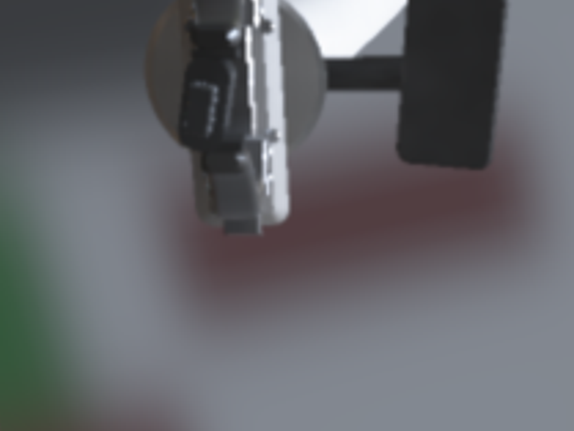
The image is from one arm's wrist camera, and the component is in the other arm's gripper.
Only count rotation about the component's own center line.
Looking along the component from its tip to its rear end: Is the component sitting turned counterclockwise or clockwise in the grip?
Clockwise
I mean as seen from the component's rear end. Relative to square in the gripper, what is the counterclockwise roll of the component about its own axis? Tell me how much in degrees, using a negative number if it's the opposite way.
12
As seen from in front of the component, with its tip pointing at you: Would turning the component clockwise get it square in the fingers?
No
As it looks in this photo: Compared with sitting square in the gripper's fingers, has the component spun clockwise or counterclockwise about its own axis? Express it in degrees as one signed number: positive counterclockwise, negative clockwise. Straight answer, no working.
-12
